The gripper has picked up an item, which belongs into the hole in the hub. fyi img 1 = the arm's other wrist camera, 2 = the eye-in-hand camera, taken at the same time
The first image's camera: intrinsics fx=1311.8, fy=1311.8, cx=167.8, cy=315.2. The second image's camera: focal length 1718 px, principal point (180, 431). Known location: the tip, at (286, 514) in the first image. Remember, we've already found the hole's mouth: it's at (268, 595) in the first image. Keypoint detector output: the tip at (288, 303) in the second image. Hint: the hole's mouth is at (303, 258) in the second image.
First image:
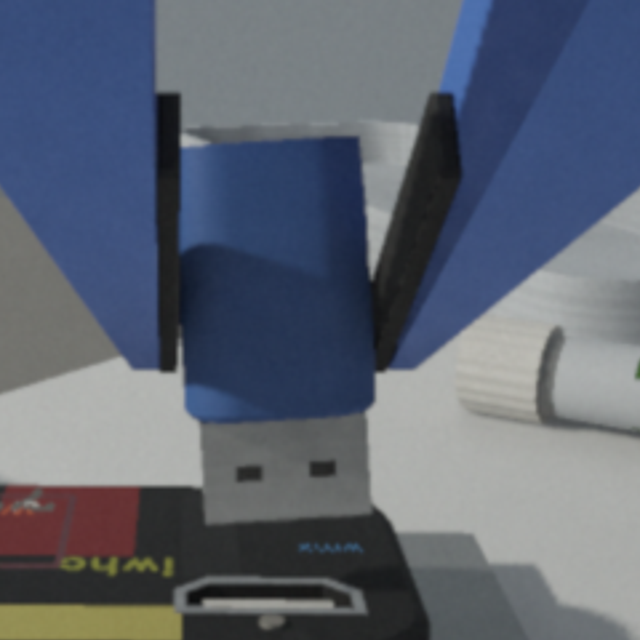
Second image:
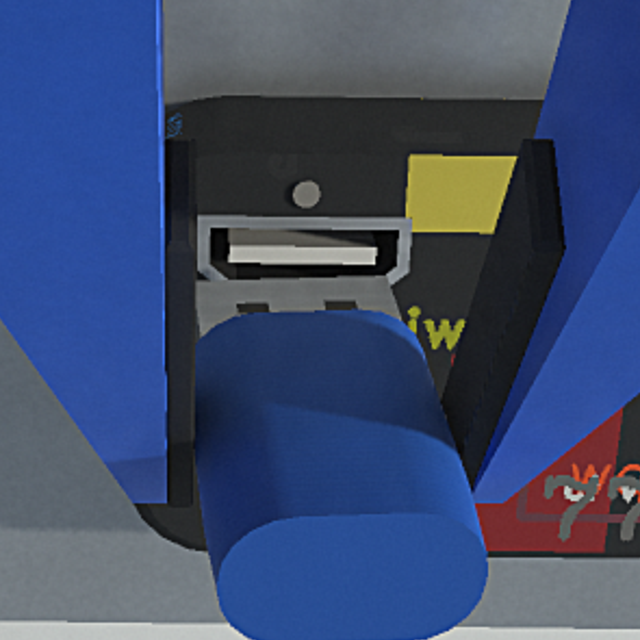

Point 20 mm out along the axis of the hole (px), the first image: (273, 373)
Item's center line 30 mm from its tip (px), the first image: (266, 163)
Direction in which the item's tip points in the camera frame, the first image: [0.06, 0.99, 0.09]
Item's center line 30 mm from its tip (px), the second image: (348, 563)
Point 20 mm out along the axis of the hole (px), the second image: (321, 362)
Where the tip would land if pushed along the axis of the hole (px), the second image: (283, 270)
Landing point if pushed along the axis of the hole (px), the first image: (284, 590)
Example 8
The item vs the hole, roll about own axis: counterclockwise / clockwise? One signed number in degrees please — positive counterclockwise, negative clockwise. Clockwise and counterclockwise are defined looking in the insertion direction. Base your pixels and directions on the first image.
1
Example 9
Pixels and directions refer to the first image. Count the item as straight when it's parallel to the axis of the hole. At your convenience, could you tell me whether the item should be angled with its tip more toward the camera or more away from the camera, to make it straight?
Away
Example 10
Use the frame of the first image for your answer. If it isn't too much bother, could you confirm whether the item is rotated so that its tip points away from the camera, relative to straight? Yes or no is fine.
No
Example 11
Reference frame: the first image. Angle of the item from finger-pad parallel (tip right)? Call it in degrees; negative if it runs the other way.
4
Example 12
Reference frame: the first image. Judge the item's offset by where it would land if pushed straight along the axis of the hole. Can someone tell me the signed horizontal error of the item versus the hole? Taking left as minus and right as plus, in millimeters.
+1.4 mm
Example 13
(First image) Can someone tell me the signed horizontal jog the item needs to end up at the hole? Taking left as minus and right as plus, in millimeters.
-1.4 mm
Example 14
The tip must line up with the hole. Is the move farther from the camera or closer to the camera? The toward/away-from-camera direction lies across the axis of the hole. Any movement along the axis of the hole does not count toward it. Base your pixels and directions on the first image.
Closer
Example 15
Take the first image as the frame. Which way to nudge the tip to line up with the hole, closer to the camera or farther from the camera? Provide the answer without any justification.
Closer
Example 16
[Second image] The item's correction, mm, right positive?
1.6 mm
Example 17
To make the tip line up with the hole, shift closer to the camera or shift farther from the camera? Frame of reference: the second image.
Closer
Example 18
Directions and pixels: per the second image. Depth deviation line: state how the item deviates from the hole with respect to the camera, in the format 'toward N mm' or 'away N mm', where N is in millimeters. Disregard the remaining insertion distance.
away 0.6 mm
